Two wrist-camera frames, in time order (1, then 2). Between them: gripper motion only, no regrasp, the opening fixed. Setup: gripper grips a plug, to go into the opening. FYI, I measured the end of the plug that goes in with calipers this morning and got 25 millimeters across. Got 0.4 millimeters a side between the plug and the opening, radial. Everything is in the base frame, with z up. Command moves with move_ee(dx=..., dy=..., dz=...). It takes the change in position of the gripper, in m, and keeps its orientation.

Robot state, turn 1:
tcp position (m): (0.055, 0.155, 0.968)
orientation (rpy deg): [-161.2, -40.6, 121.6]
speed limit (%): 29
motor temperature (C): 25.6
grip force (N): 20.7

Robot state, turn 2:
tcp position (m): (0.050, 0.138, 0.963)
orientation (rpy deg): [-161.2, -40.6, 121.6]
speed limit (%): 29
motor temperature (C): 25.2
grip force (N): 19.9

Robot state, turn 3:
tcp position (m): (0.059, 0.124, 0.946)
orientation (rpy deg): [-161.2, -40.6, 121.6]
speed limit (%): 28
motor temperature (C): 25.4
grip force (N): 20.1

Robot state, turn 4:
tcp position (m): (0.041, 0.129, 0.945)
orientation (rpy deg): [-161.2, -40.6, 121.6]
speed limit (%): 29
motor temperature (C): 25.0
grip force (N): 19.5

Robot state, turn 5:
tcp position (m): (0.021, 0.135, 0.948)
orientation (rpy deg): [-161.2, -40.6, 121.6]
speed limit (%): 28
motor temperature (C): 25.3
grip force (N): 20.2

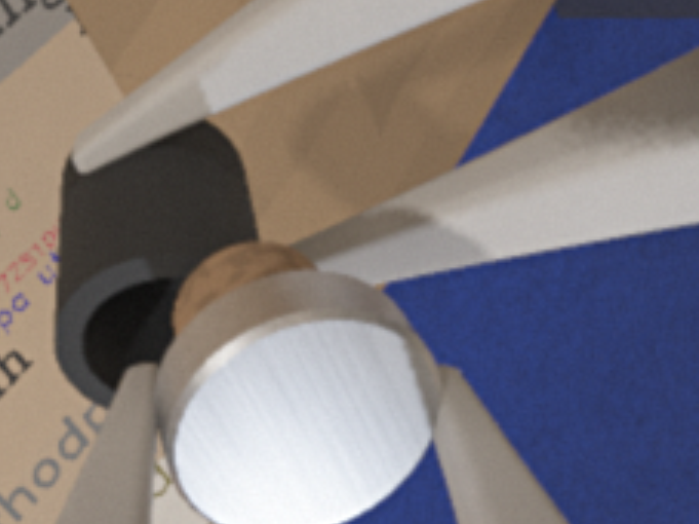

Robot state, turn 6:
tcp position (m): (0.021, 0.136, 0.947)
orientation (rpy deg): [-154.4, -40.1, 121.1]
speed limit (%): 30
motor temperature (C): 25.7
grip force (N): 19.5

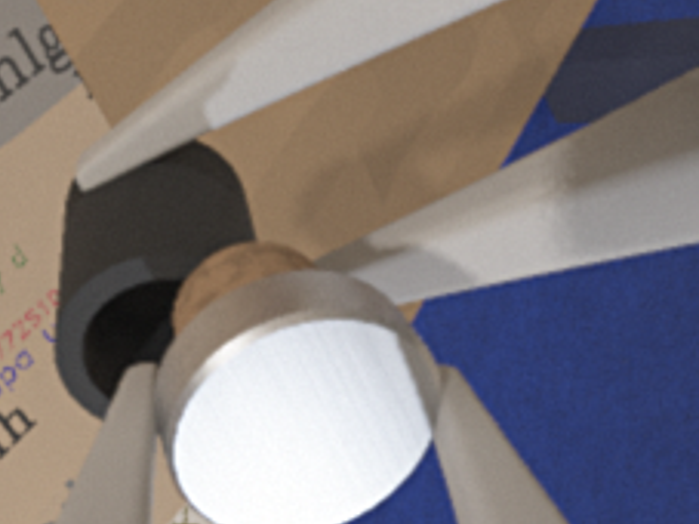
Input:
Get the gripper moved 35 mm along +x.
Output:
move_ee(dx=0.035, dy=0.000, dz=0.000)

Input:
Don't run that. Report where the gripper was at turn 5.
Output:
(0.021, 0.135, 0.948)
